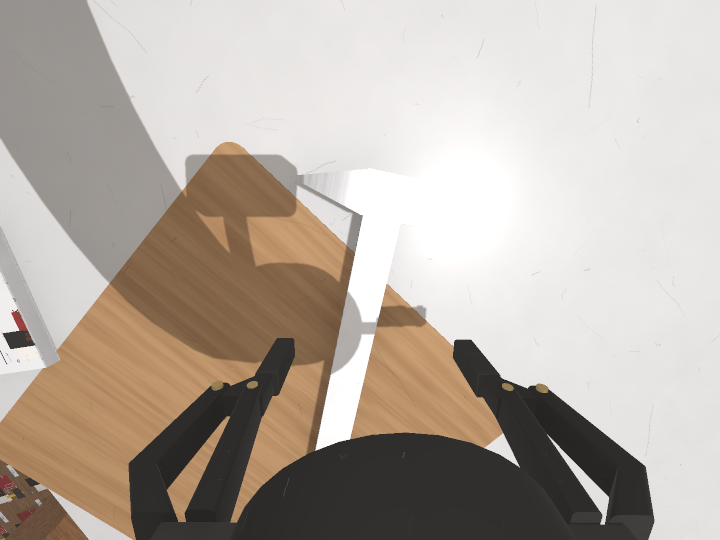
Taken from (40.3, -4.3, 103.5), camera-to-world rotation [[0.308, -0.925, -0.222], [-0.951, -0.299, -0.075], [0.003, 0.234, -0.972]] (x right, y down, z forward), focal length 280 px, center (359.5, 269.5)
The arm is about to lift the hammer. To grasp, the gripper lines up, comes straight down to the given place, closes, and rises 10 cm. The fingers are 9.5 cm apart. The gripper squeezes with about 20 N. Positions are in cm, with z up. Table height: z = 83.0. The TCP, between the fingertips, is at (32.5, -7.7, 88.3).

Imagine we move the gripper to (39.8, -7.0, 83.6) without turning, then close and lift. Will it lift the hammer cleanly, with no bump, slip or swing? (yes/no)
yes

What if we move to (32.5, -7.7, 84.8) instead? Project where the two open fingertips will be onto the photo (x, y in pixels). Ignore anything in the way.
(305, 323) and (437, 324)

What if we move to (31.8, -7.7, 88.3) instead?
(292, 357) and (448, 358)

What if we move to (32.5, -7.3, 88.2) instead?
(288, 344) and (446, 346)

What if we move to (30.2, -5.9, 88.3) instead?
(256, 372) and (411, 373)
